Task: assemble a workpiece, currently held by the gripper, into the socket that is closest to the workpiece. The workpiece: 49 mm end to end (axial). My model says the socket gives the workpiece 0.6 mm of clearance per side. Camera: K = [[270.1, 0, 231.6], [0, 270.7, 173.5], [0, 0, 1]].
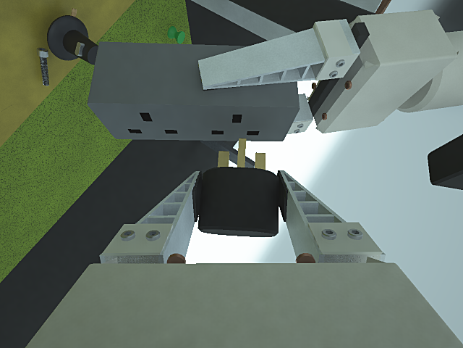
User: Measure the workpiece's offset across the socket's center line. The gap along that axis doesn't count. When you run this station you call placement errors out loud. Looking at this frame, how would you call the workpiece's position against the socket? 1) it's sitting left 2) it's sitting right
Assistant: 2
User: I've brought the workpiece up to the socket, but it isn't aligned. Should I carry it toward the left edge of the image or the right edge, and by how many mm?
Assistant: The left edge, 3.5 mm
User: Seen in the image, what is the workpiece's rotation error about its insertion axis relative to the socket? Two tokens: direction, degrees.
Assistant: anticlockwise 4
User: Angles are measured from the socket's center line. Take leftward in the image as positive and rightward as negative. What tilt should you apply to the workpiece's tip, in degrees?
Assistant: 4°
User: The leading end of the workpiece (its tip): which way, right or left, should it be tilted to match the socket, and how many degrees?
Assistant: Left, 4°
